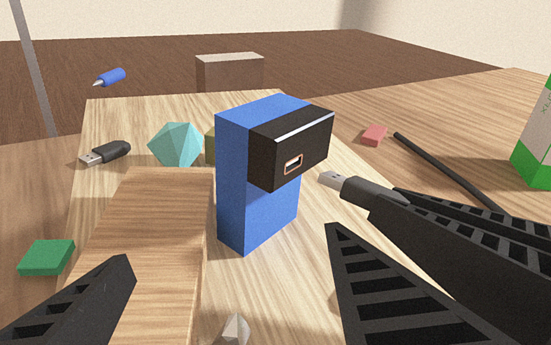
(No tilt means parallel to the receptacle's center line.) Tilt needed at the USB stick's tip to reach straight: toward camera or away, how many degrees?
Away, 4°

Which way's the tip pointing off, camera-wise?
Toward the camera.

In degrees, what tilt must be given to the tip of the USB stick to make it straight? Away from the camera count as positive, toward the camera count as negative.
+4°

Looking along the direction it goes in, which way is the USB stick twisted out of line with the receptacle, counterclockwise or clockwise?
It's twisted 17° clockwise out of line.

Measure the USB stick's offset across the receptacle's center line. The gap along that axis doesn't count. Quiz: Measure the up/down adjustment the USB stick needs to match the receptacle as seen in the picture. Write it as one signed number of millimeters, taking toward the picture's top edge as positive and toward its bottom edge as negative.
-1 mm
